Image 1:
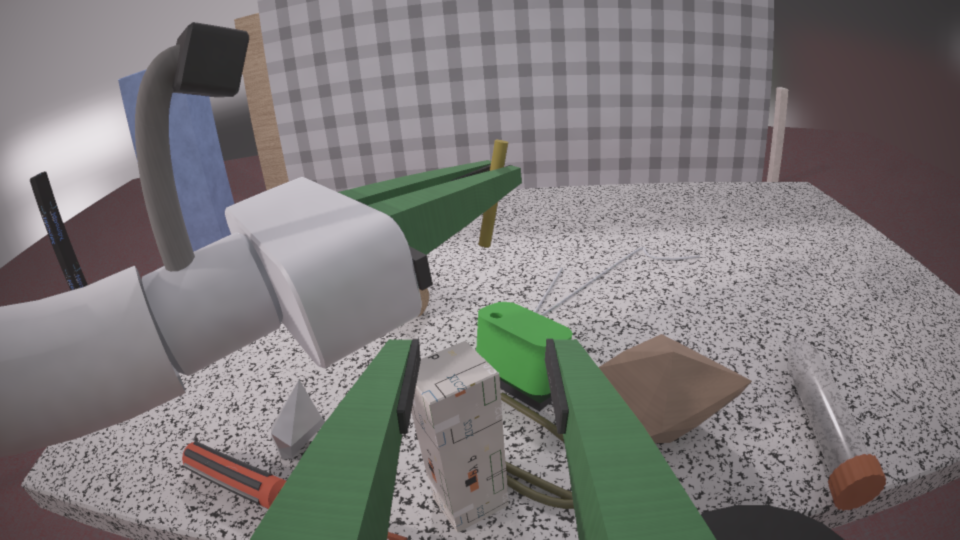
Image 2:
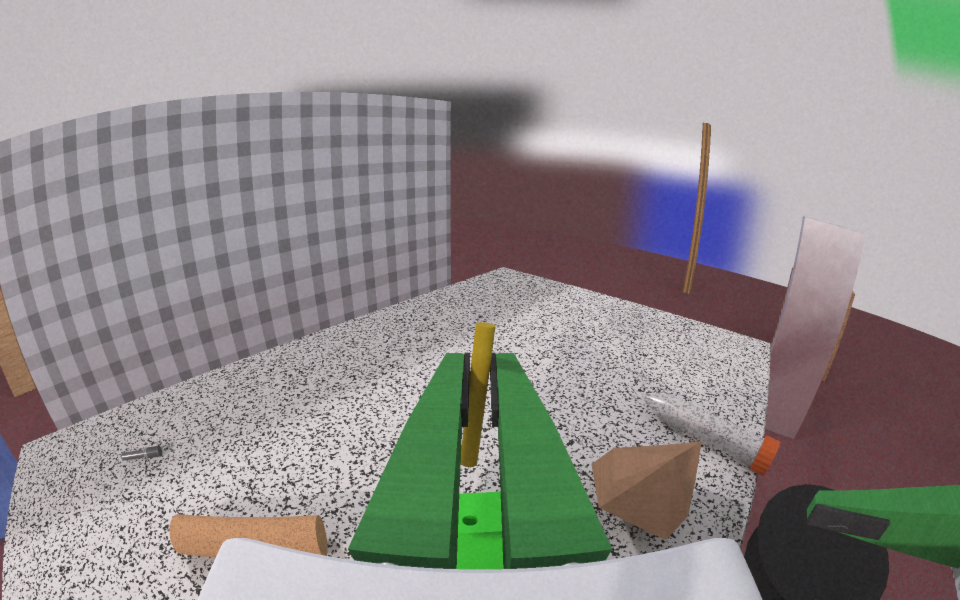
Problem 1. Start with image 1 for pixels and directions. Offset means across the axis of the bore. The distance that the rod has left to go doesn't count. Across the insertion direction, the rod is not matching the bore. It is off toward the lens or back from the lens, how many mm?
Toward the lens, 9 mm.
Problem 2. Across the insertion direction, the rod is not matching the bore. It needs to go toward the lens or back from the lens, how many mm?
Back from the lens, 9 mm.
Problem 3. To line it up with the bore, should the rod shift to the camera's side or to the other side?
the other side
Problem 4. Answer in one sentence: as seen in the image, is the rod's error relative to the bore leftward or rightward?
Its error is leftward.
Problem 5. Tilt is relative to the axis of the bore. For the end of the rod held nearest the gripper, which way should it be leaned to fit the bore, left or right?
left
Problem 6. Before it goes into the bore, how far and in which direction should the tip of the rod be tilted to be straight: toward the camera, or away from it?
4° toward the camera
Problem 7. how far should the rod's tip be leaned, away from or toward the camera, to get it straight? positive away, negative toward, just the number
-4°
